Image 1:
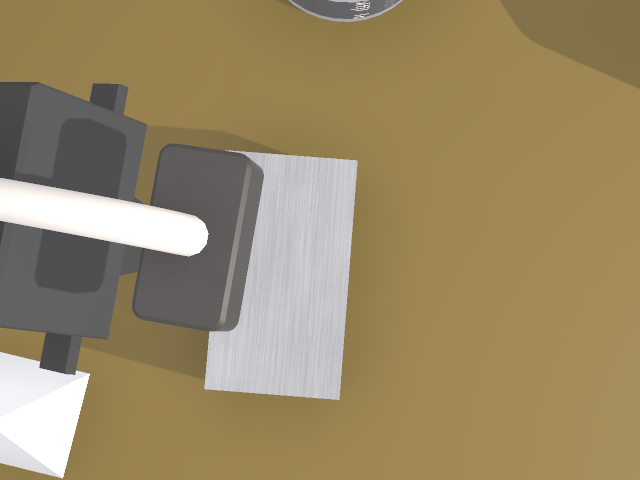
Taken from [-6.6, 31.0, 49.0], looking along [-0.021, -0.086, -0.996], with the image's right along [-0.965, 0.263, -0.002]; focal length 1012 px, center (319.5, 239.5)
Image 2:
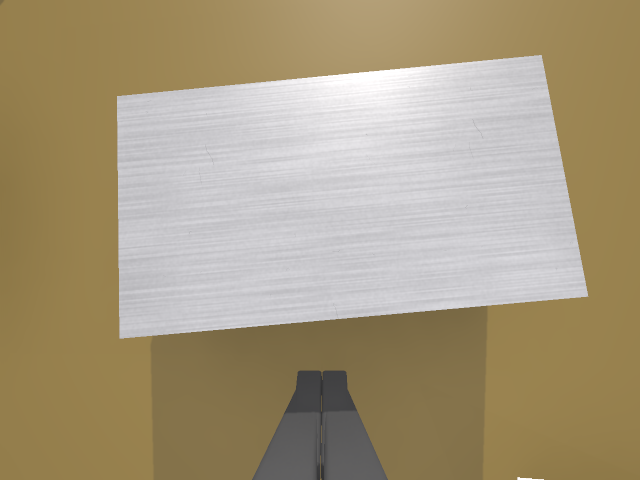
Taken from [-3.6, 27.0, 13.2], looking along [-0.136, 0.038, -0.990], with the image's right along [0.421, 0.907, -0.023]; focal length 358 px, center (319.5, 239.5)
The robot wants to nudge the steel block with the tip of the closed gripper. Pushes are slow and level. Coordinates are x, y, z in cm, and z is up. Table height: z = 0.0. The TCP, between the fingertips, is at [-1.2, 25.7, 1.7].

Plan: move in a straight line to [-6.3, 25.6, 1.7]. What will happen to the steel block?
It slides, and turns clockwise by about 25° (seen from above).
